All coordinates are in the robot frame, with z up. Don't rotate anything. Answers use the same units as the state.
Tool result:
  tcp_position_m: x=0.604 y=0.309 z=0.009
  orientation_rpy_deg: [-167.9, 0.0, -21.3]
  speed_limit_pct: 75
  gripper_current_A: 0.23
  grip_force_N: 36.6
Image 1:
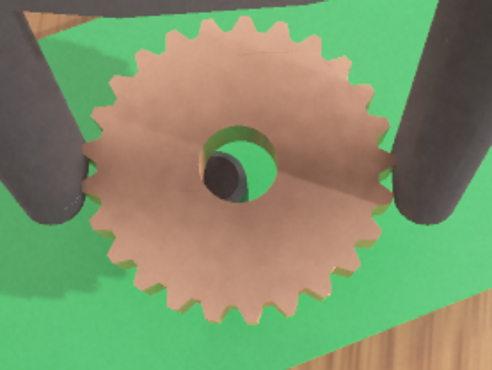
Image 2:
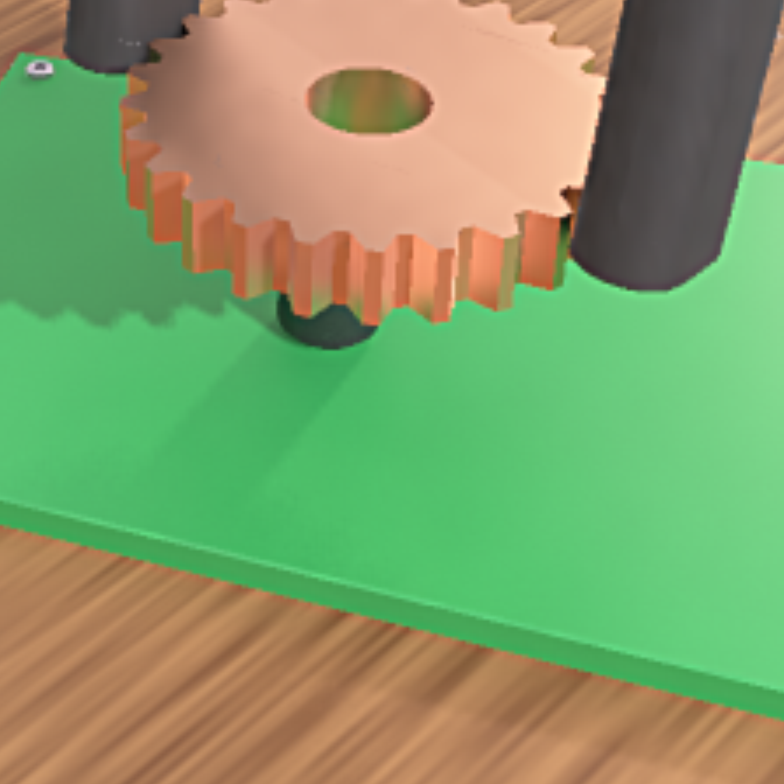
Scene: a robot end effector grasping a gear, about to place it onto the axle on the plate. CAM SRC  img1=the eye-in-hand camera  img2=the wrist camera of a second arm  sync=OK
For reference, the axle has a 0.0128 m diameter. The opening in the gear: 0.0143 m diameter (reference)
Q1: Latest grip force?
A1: 36.6 N
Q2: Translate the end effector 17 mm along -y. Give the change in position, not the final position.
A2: x=0.000 y=-0.017 z=0.000
